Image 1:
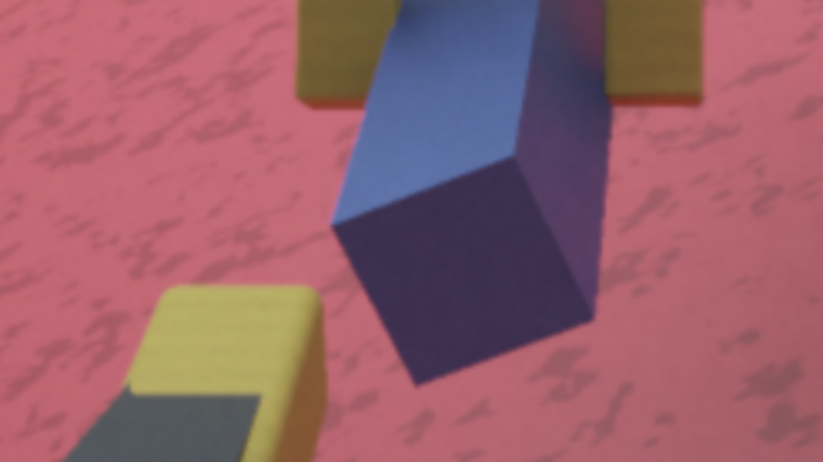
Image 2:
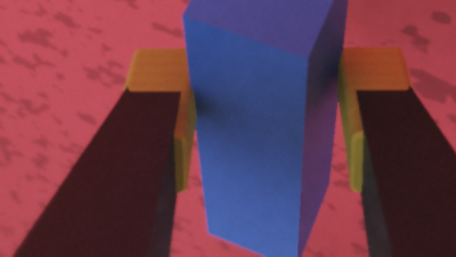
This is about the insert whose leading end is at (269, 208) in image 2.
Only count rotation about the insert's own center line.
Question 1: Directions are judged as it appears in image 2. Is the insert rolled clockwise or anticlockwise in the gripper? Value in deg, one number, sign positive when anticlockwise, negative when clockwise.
-22.3

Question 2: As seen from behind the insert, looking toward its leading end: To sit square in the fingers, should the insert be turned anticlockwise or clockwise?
anticlockwise

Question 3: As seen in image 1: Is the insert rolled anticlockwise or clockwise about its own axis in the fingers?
anticlockwise

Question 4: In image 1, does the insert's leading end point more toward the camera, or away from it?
toward

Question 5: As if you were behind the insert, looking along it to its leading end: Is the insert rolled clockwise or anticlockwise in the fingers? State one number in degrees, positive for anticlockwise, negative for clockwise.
-22.3
